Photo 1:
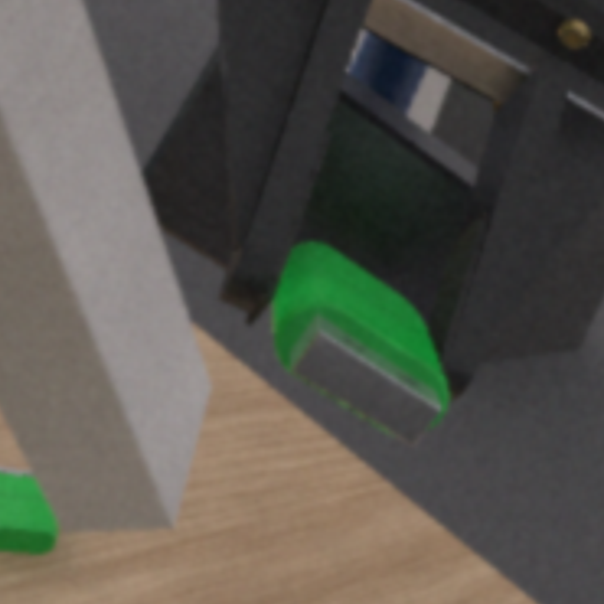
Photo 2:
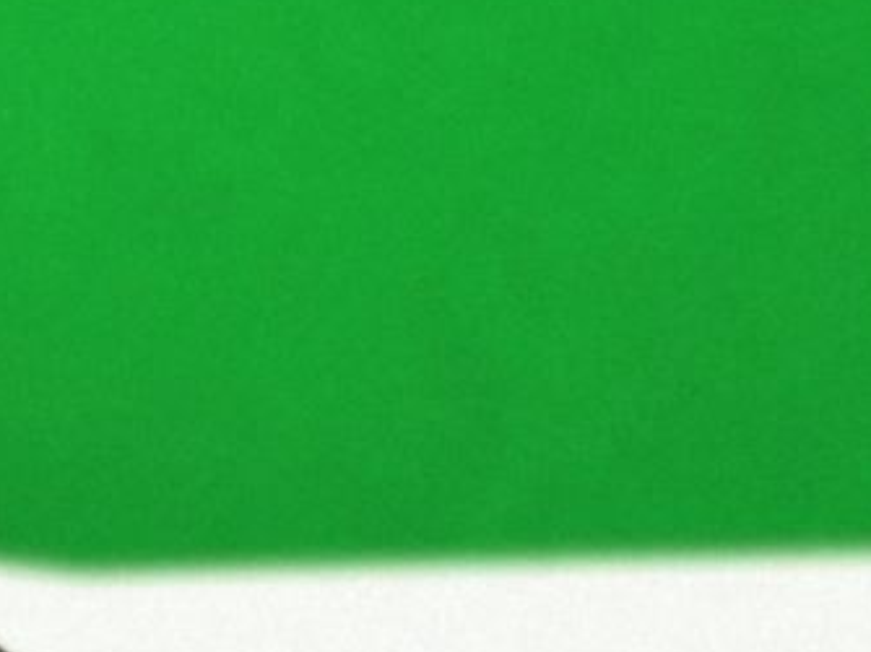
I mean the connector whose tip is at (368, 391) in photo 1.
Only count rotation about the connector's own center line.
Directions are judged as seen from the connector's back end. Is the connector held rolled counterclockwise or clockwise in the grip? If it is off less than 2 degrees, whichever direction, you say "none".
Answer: Counterclockwise
